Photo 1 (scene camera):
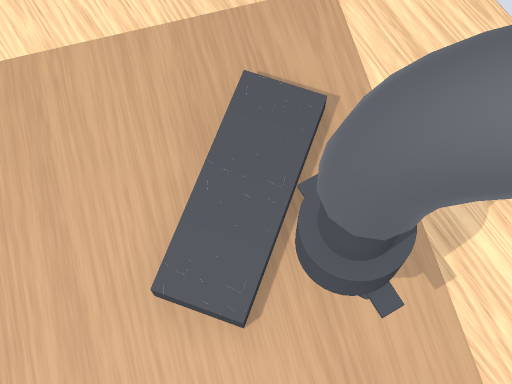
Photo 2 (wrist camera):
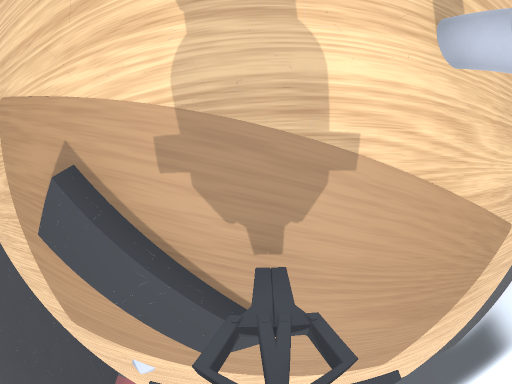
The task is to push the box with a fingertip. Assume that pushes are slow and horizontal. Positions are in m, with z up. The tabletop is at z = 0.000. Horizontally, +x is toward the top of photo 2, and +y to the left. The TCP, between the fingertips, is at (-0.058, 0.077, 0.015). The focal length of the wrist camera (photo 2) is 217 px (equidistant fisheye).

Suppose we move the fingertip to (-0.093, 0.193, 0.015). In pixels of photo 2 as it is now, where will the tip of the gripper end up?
(132, 291)

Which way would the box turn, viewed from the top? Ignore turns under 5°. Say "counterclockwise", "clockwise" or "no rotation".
no rotation

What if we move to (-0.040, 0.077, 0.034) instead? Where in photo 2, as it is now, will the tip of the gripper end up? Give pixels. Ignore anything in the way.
(273, 279)

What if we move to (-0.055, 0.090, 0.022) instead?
(250, 279)

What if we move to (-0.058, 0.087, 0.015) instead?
(255, 274)
